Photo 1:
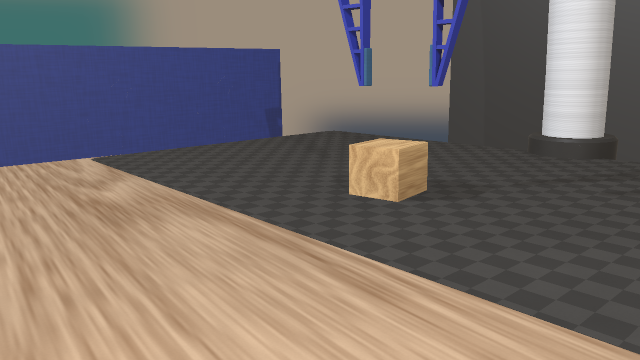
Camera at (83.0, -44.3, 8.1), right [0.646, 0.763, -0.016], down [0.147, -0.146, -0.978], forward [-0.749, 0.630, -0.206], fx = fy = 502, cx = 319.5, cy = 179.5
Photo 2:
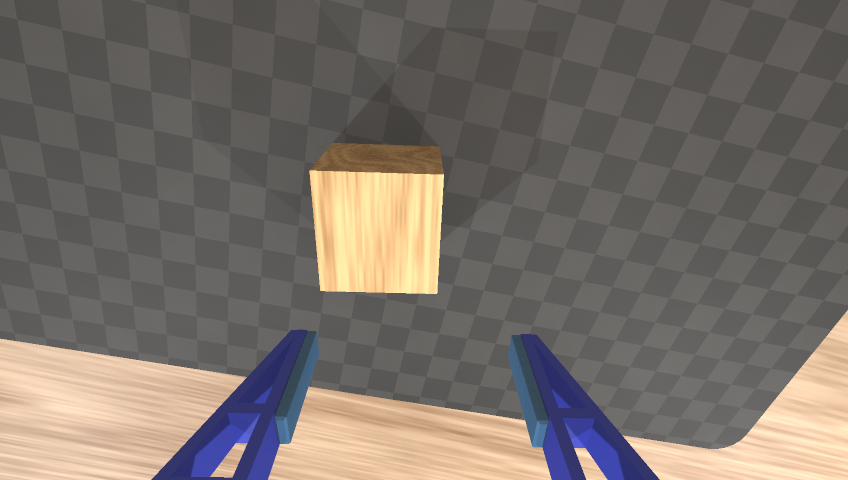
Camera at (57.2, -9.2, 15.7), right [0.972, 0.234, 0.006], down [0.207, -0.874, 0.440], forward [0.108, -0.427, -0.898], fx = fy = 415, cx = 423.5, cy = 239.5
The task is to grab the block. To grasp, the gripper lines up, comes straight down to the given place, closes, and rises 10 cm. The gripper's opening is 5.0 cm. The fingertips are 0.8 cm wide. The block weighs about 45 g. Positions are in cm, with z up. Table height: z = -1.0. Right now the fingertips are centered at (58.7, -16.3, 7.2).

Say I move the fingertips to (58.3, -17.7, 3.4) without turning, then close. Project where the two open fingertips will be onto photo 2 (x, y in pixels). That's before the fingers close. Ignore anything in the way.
(325, 301) and (465, 304)

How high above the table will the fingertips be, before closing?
4.4 cm

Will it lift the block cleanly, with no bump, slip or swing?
No.

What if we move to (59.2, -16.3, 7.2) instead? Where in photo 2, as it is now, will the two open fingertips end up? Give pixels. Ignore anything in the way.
(336, 345) and (526, 348)

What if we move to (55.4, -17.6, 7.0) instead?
(188, 353) and (375, 356)
